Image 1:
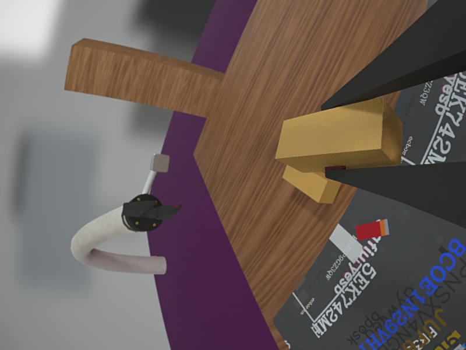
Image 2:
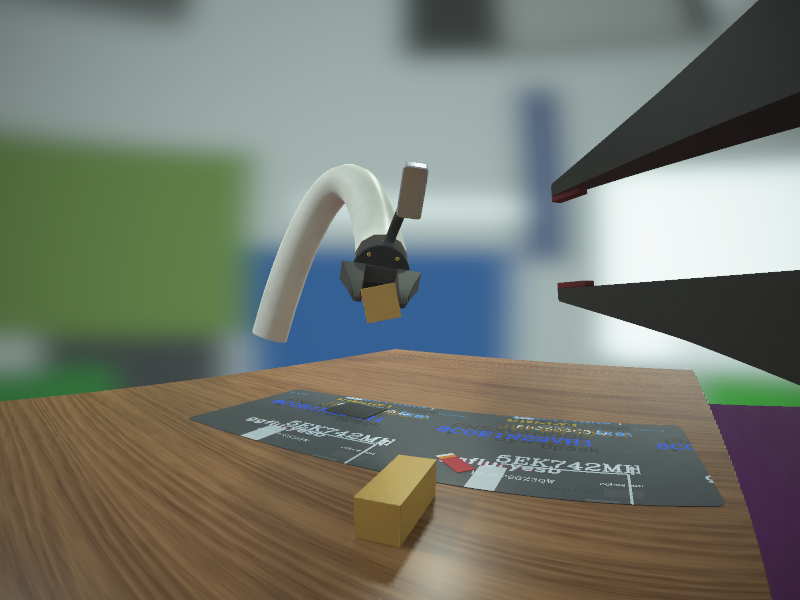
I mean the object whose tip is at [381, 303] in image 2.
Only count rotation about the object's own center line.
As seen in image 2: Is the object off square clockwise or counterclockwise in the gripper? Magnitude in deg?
20° counterclockwise
